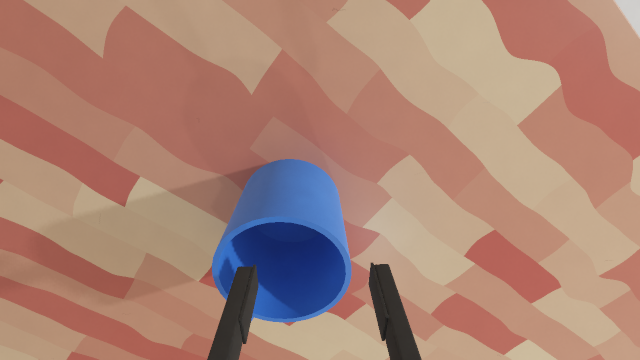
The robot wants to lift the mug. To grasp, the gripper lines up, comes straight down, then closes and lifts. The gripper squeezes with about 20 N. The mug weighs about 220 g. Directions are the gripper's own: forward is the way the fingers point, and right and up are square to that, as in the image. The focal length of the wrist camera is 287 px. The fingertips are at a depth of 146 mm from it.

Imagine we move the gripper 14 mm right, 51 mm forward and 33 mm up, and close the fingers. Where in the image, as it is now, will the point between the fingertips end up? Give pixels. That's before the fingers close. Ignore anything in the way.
(335, 172)

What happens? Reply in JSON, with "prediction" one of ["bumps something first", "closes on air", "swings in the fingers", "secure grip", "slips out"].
{"prediction": "closes on air"}
